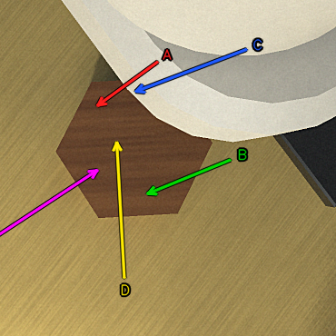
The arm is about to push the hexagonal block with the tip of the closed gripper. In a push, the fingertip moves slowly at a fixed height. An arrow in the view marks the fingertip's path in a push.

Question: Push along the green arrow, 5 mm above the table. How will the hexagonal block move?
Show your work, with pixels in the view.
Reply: The push goes from (229, 160) to (148, 193).
In the view, it goes mostly left.
The center of mass is at (131, 149).
The push's line passes below the center of mass.
Pushing left, below the center of mass, turns it clockwise.
Answer: It slides, and turns clockwise by about 25° (seen from above).
